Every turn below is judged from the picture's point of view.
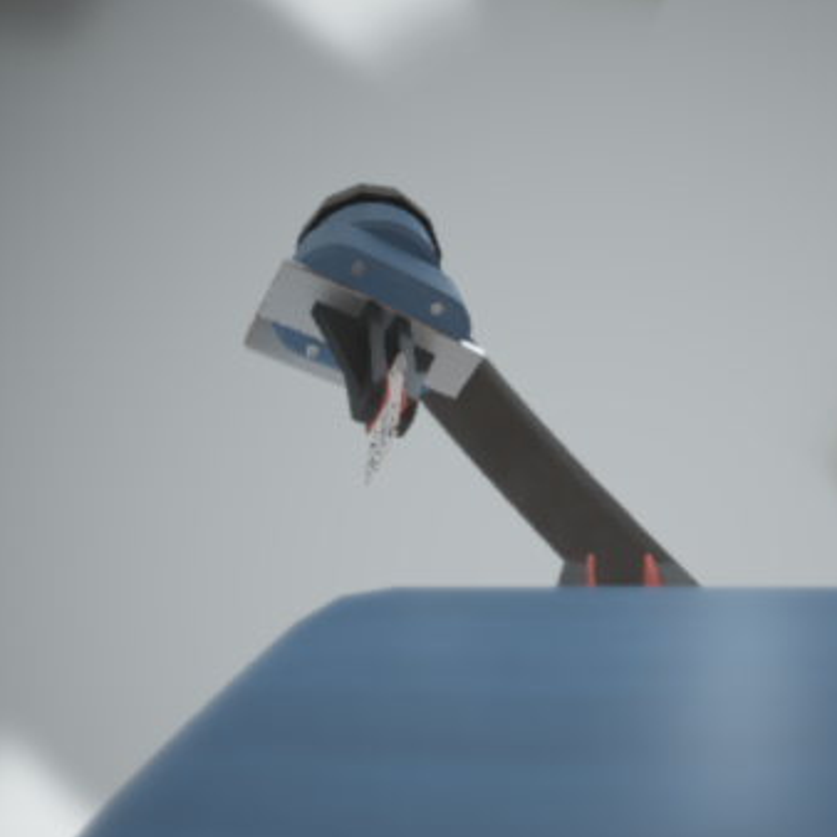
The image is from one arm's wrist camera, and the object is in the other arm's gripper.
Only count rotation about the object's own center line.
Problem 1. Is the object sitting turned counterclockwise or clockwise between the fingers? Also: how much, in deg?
Counterclockwise, 9°
